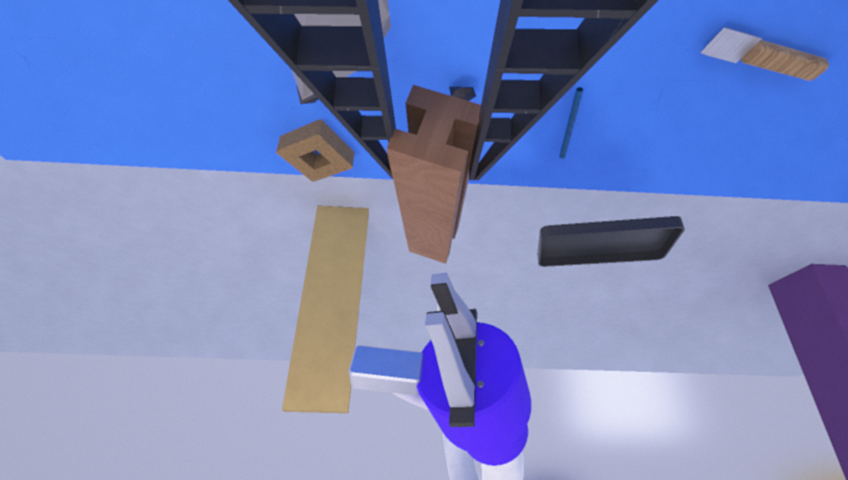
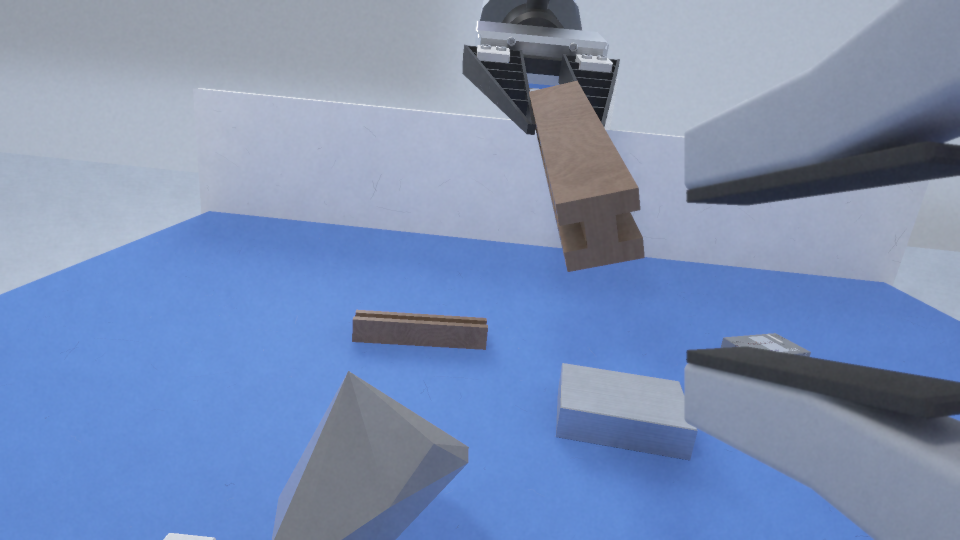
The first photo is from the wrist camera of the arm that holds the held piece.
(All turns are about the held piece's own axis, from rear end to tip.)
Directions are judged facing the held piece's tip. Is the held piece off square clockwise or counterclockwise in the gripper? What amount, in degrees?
counterclockwise, 18 degrees

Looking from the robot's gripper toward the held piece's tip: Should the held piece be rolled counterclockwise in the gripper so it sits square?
yes

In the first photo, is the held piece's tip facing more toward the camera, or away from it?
away

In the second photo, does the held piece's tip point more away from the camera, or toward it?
toward
